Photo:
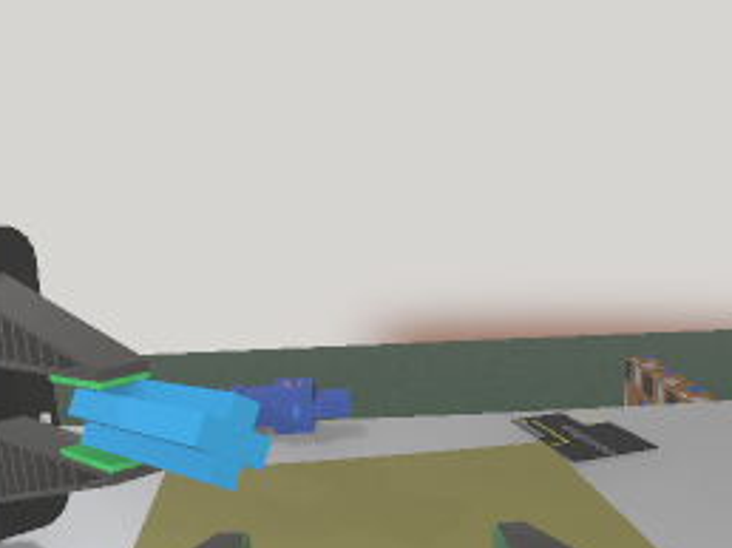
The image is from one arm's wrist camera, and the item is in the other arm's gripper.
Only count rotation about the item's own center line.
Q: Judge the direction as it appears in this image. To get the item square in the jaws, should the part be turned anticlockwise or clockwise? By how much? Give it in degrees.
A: 30° anticlockwise
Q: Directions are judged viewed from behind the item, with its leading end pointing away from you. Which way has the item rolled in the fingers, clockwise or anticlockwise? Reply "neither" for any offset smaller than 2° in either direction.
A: anticlockwise
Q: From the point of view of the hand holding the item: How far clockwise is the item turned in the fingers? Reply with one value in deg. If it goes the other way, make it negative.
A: -30
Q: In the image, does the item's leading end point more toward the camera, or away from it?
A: toward
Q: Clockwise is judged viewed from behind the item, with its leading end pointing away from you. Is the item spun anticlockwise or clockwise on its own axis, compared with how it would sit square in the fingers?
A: anticlockwise
